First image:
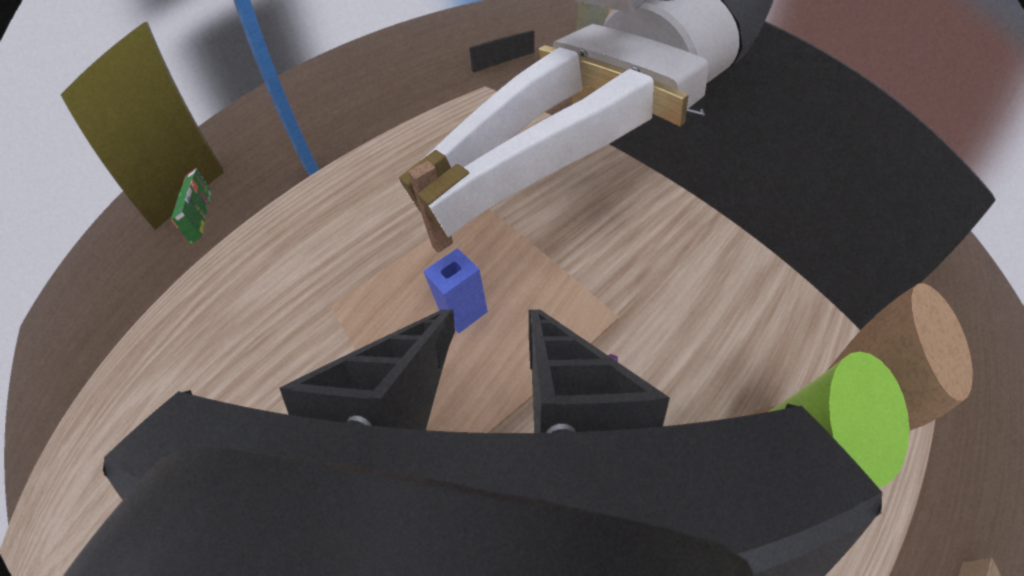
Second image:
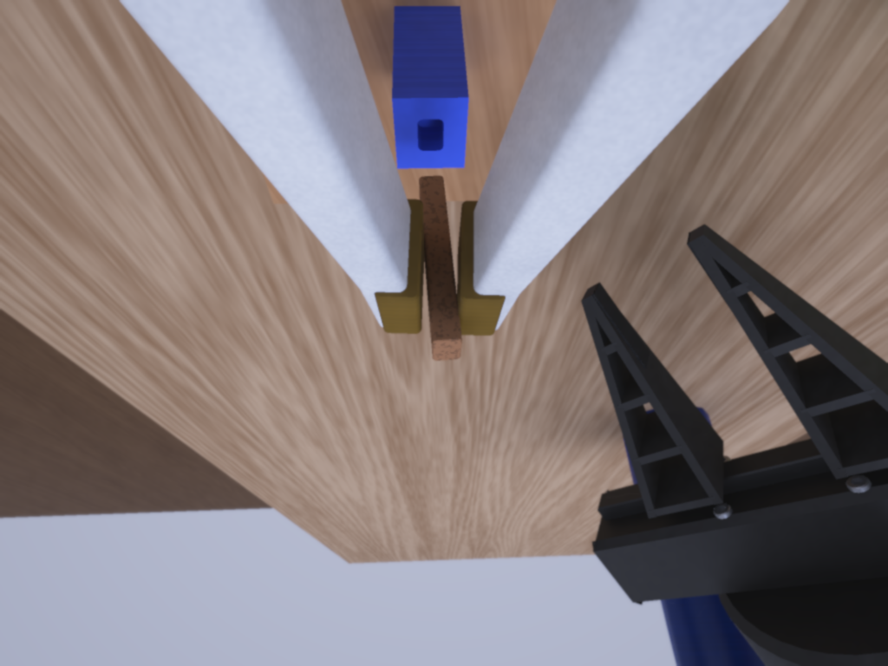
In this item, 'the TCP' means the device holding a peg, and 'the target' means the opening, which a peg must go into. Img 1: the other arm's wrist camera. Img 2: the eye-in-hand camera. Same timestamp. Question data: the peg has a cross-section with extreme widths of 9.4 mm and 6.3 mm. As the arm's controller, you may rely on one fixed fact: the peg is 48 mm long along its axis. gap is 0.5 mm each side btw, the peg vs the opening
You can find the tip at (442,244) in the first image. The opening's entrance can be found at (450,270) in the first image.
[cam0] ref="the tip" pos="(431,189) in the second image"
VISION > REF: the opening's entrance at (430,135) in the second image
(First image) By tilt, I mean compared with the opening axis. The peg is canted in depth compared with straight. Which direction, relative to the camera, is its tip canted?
Away from the camera

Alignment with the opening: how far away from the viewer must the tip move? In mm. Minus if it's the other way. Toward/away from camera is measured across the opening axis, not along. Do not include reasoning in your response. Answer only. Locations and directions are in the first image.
-0.2
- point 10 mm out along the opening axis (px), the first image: (447,258)
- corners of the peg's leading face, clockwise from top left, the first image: (431,246), (446,235), (454,242), (438,253)
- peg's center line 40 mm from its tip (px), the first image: (425,183)
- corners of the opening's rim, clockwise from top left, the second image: (417,119), (444,119), (443,150), (418,150)
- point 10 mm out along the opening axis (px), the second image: (431,160)
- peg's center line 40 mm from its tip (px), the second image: (444,320)
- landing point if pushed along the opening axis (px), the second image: (429,136)
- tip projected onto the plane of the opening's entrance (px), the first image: (450,269)

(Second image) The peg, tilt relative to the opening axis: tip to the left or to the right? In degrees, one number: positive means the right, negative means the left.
-3

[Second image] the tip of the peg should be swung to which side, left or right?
right
